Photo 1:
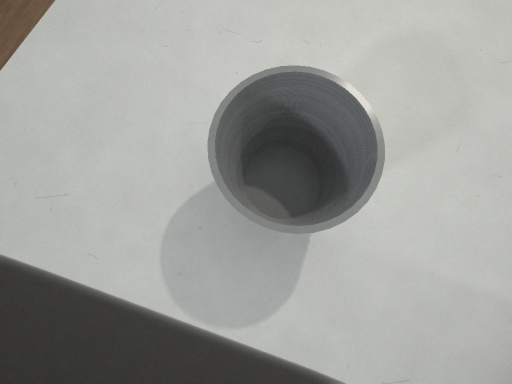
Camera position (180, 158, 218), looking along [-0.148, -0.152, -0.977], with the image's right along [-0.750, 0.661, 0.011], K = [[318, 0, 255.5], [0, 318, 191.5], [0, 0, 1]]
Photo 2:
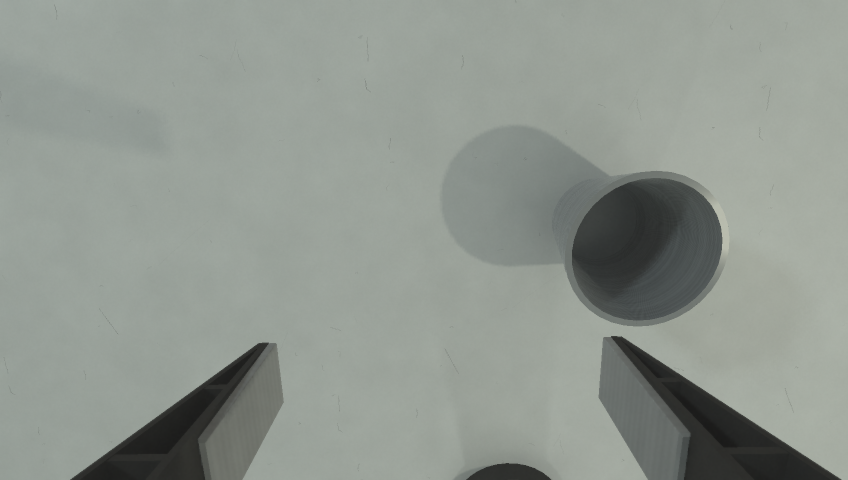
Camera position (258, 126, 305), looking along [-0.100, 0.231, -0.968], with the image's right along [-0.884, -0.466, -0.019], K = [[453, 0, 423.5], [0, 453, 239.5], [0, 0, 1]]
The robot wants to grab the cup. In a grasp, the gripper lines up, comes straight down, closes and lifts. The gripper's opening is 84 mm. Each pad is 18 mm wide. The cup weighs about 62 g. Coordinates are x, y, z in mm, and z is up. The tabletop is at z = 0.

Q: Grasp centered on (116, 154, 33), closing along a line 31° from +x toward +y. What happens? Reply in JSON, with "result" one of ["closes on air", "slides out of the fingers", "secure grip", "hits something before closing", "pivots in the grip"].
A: {"result": "secure grip"}

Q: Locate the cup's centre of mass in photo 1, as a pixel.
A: (287, 169)
